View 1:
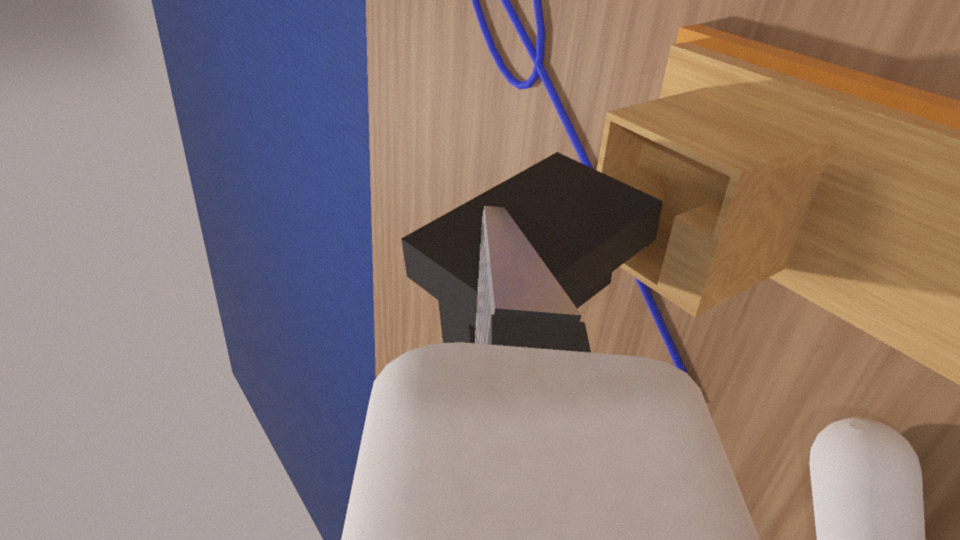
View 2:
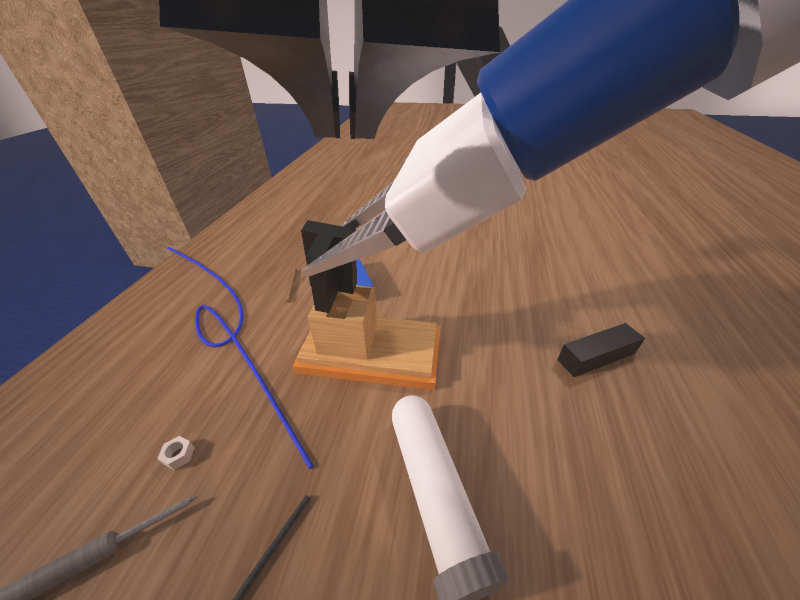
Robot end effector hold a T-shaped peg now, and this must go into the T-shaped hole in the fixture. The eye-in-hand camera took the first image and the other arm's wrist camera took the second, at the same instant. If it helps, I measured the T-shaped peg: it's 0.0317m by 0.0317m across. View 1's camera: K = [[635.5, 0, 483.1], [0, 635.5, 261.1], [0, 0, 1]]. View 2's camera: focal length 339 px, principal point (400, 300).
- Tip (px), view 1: (601, 227)
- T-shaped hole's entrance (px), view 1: (650, 213)
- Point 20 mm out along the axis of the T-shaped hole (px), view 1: (593, 235)
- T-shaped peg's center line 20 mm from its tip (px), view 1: (548, 264)
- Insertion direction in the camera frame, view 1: [0.81, -0.30, 0.51]
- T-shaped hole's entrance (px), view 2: (342, 301)
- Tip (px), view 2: (329, 295)
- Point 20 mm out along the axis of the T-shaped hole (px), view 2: (339, 279)
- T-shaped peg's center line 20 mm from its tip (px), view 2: (327, 275)
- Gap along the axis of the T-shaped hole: 9 mm
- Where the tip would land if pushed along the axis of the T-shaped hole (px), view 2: (331, 304)
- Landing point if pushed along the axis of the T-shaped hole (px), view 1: (626, 218)
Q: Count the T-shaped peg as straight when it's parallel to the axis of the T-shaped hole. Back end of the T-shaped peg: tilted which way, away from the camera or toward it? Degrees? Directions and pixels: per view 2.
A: Toward the camera, 10°
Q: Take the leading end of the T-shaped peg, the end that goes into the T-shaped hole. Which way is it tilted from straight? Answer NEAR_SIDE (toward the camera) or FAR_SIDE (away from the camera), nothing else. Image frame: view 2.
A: FAR_SIDE
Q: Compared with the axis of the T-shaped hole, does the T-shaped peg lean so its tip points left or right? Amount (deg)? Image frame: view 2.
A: 3° left
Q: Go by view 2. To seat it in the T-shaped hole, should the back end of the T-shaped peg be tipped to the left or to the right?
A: left
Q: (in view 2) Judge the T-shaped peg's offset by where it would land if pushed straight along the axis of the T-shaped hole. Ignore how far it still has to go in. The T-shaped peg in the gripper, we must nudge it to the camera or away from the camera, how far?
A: Away from the camera, 2 mm.
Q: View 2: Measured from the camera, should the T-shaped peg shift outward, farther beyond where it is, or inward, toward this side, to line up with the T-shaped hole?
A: Outward
